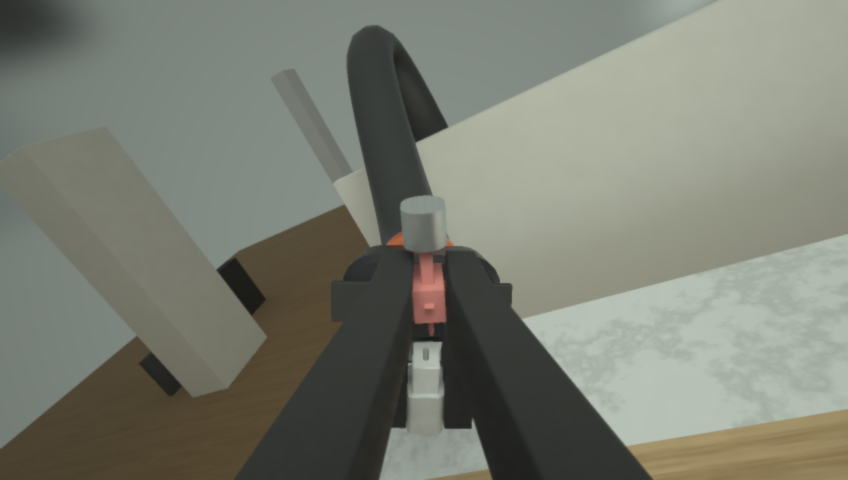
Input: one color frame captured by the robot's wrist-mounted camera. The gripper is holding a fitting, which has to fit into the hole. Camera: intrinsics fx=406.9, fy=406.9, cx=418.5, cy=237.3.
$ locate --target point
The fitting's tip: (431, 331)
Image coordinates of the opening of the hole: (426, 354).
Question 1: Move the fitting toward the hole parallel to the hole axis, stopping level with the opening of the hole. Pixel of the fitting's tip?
(430, 350)
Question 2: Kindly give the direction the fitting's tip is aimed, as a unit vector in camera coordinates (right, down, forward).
[0.07, 0.92, 0.38]
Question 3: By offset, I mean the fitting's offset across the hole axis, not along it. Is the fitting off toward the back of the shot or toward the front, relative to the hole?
Toward the back
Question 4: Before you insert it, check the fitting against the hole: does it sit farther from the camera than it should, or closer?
Farther
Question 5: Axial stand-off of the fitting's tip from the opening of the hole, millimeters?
7 mm
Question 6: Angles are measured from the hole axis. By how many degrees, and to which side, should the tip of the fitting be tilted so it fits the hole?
5° to the left
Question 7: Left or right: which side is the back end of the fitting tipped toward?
Left
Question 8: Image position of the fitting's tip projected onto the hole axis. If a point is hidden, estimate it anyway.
(426, 335)
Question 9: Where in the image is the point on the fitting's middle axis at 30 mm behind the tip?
(424, 237)
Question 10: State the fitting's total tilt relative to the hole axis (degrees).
5°
